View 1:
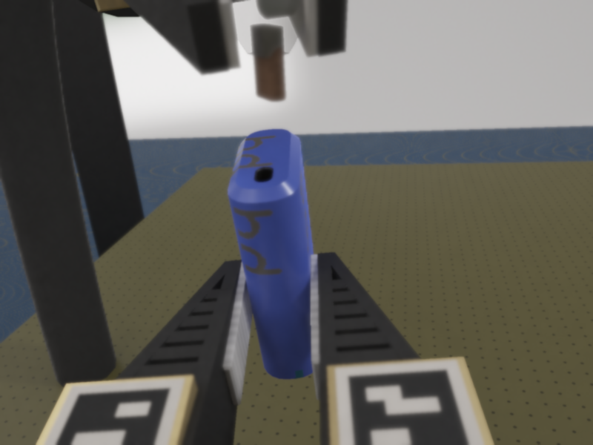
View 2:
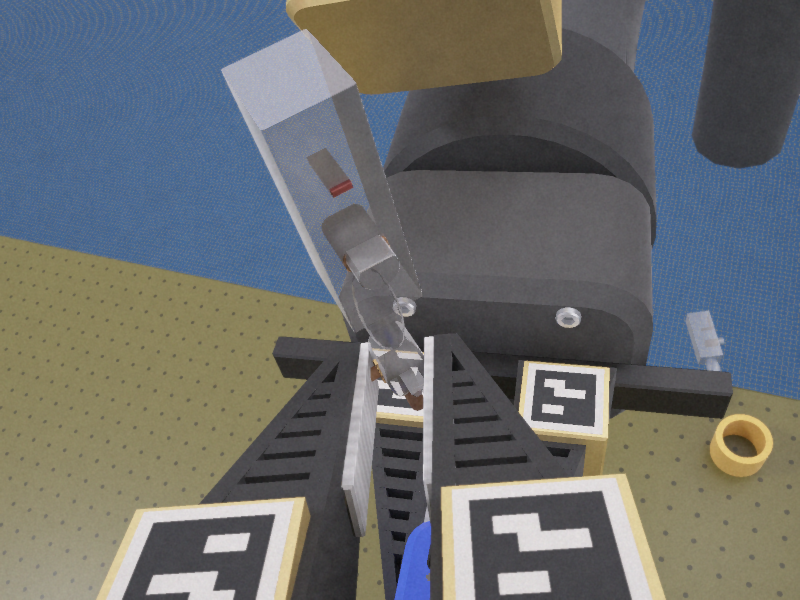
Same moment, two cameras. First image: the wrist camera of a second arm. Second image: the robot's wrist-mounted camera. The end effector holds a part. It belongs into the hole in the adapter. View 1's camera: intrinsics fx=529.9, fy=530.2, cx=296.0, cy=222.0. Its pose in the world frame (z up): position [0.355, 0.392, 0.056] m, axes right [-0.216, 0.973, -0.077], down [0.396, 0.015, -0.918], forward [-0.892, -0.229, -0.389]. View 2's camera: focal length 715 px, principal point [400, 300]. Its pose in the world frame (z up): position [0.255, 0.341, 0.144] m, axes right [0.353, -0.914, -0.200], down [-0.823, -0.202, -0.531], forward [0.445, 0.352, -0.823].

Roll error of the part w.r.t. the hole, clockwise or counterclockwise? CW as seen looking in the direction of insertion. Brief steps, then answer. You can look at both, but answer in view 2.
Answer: Across its leading end, its midline runs from [408, 402] to [421, 395]
Matched to the hole, that would run from [407, 398] to [422, 399]
So it's rolled about 38° counterclockwise
Answer: Counterclockwise
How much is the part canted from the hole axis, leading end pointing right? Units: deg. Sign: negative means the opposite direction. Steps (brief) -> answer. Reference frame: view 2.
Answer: Leading end at [414, 399]
50 mm back along its center line: [313, 145]
If it were straight, that would be at [354, 125]
The difference has a component of 44.7 px left
At about 9.89 px/mm, that's 44.7 / 9.89 = 4.5 mm
Its tail end leans asin(4.5 / 50) = 5° that way, so its leading end points right
Answer: +5
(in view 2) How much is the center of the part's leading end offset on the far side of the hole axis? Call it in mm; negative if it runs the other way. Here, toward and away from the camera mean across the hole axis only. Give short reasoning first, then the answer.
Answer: View 2: leading end at [414, 399], hole at [438, 554]
View 1: leading end at [270, 97], hole at [263, 174]
Let g be the gap along the axis, d the offset away from view 2's camera, and s the offset to the right in view 2
s ≈ 1.9 mm
In view 2 it looks 22.6 mm out along the axis: 0.39 g + 0.92 d - 0.02 s = 22.6
In view 1 it looks 9.0 mm out along the axis: 0.9 g - 0.43 d - 0.11 s = 9.0
Solving: g = 18.3 mm, d = 16.9 mm
Answer: +16.9
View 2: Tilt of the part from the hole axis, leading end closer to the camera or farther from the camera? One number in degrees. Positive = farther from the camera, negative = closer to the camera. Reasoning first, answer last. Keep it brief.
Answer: Leading end at [414, 399]
50 mm back along its center line: [313, 145]
If it were straight, that would be at [354, 125]
The difference has a component of 8.8 px closer to the camera
At about 5.66 px/mm, that's 8.8 / 5.66 = 1.6 mm
Its tail end leans asin(1.6 / 50) = 2° that way, so its leading end points farther from the camera
Answer: +2
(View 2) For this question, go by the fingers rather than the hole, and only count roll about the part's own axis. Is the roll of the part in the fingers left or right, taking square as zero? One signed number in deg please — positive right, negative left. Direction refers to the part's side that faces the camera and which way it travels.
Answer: +26
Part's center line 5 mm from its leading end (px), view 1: [268, 54]
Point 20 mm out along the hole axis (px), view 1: [243, 52]
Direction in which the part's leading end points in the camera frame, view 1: [0.04, 0.88, 0.48]
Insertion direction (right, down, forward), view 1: [0.11, 0.84, 0.53]
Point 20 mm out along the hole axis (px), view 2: [423, 496]
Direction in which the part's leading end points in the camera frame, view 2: [0.22, 0.61, 0.76]
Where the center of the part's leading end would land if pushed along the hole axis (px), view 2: [427, 458]
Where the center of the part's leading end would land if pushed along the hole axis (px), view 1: [289, 225]
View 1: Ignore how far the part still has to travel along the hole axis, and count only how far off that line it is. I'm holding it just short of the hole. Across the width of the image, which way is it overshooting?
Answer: To the right.
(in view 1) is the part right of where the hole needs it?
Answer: yes
